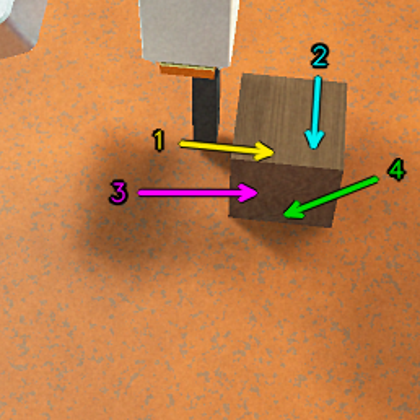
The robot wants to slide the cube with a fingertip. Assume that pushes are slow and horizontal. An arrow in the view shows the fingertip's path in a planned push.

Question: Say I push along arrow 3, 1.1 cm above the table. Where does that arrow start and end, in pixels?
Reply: From (140, 192) to (253, 192)

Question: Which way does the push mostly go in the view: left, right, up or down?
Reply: right

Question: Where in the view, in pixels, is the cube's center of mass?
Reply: (286, 151)

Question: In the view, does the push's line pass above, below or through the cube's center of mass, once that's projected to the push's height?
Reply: Below it

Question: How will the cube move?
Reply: It slides, and turns counterclockwise by about 10° (seen from above).
